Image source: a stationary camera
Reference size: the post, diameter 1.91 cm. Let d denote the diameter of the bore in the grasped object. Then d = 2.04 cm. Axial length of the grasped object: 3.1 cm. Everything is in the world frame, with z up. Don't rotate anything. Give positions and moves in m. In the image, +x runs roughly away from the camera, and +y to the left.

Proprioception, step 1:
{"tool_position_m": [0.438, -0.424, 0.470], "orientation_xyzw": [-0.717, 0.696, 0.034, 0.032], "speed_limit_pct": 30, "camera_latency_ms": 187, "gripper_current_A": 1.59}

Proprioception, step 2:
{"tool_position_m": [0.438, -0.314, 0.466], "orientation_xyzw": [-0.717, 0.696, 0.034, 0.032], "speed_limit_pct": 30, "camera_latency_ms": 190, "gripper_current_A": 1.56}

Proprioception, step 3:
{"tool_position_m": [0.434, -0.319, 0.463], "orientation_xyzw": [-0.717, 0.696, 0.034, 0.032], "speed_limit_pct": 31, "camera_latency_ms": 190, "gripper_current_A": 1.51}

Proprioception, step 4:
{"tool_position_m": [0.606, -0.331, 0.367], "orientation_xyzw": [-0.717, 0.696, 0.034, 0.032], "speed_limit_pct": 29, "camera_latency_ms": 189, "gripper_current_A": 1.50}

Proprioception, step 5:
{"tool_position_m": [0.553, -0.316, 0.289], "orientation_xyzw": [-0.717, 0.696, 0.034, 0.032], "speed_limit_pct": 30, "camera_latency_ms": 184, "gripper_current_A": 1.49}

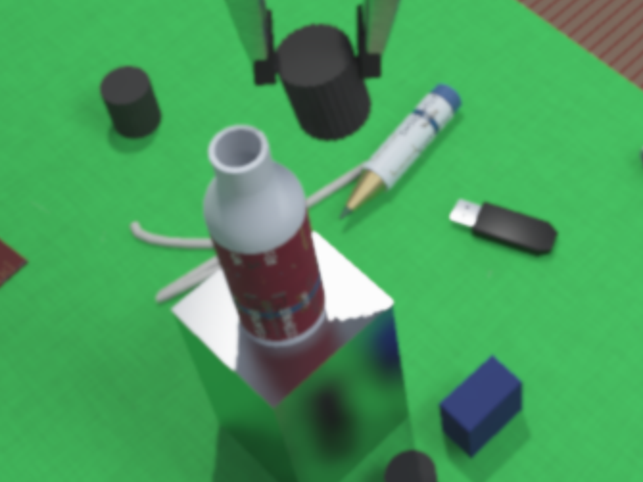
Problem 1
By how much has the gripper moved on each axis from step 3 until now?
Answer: [0.119, 0.003, -0.174]
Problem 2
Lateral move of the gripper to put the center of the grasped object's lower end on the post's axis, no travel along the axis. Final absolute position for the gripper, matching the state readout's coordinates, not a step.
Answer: [0.548, -0.283, 0.289]
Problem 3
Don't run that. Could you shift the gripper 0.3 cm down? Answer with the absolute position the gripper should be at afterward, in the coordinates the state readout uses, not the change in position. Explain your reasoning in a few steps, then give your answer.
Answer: Now at [0.553, -0.316, 0.289]
Move by [0.000, 0.000, -0.003]
x: 0.553 + 0.000 = 0.553
y: -0.316 + 0.000 = -0.316
z: 0.289 - 0.003 = 0.286
Answer: [0.553, -0.316, 0.286]
